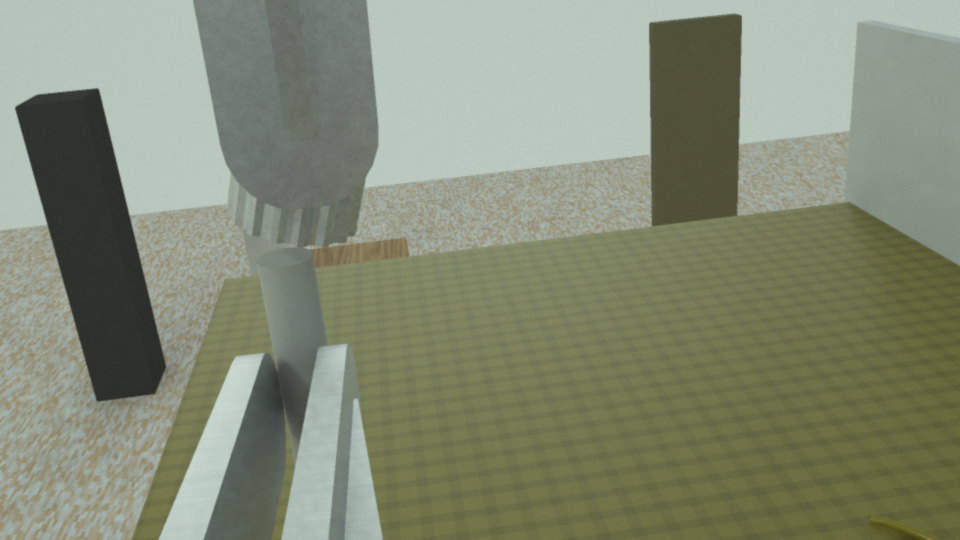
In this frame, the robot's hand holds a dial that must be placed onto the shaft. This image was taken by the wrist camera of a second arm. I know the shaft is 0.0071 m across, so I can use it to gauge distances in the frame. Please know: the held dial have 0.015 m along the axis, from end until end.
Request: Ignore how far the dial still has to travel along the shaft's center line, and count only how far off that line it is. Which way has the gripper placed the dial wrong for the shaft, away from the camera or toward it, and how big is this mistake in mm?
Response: Toward the camera, 1 mm.
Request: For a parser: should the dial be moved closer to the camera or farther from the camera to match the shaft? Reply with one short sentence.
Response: It should be moved farther from the camera.
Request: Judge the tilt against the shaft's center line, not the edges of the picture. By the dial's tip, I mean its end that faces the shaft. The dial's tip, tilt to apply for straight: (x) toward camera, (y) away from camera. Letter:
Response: x
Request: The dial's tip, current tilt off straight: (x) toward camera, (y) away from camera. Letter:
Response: y
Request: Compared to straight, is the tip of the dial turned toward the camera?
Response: No
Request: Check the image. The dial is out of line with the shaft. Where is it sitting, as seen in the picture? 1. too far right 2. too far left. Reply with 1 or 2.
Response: 1
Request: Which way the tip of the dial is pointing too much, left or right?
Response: It points too much to the left.
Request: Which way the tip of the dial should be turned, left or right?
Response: It should be turned to the right.
